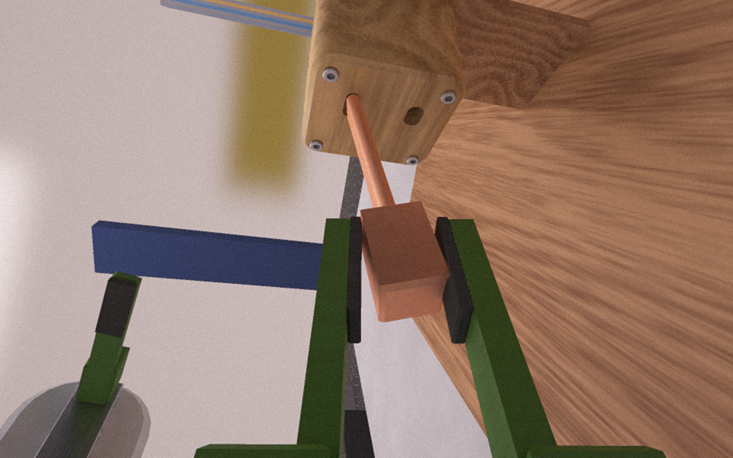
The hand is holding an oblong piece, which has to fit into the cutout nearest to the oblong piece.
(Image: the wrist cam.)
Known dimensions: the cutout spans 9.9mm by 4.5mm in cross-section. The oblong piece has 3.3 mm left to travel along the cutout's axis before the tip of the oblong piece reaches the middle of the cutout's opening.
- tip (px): (353, 108)
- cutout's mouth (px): (351, 105)
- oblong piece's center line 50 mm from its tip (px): (392, 234)
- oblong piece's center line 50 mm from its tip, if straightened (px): (350, 263)
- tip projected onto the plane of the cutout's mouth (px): (353, 100)
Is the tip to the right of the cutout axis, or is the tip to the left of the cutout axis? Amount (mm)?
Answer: right, 0.7 mm
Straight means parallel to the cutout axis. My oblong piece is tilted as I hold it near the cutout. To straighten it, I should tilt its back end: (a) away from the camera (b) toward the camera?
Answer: a
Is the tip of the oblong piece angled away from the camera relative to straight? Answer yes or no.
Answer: yes
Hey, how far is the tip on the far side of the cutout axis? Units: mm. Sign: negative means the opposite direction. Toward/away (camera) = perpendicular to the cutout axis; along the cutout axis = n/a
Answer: -2.0
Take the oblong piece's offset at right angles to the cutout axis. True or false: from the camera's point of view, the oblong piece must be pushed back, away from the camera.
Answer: True
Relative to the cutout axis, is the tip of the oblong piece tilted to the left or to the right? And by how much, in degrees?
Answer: left, 10 degrees
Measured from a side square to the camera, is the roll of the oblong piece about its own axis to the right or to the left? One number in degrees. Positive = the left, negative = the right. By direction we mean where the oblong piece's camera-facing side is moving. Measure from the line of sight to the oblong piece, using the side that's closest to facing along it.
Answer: -13
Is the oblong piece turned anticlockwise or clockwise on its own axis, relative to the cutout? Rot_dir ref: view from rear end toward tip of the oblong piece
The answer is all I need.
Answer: anticlockwise
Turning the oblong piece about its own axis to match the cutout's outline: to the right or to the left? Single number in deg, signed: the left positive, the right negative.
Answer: -13
